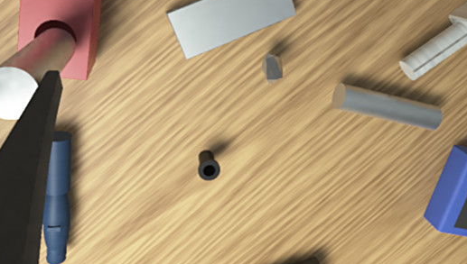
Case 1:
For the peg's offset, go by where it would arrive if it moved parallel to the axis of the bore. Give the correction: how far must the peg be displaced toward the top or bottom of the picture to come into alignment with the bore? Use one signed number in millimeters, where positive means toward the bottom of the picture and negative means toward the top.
-1.8 mm
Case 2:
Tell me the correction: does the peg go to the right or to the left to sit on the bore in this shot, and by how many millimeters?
To the left, 1.4 millimeters
